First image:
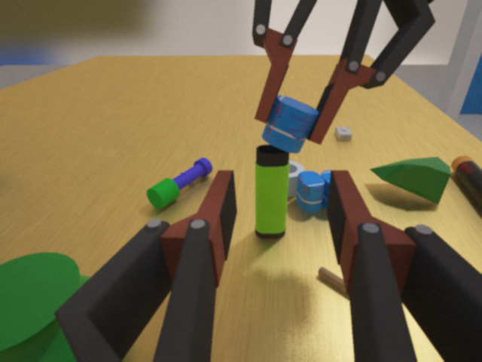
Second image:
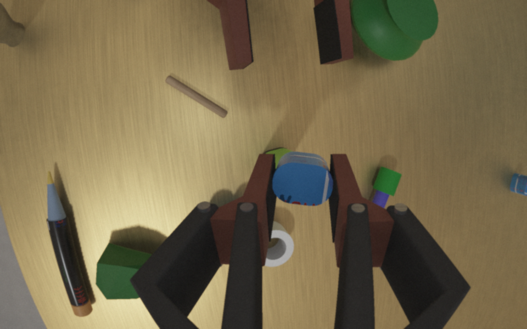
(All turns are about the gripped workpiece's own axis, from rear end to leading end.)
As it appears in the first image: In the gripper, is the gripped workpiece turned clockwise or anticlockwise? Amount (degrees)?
Clockwise, 7 degrees

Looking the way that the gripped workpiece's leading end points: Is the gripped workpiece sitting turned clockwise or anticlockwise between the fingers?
Clockwise
